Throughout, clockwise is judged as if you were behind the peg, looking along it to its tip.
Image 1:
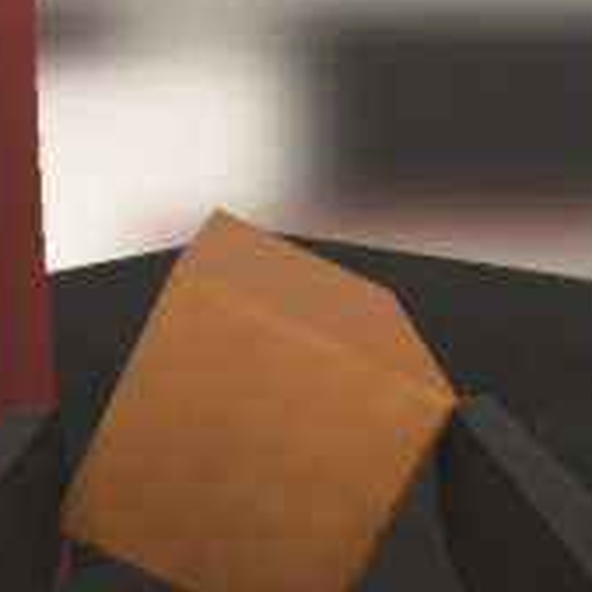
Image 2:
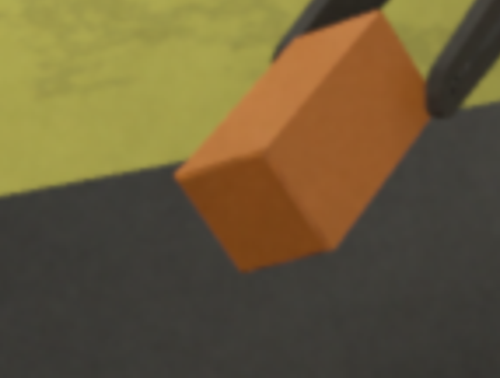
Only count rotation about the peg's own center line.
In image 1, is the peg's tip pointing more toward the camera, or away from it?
Away
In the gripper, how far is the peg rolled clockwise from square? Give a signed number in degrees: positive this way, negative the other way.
+27
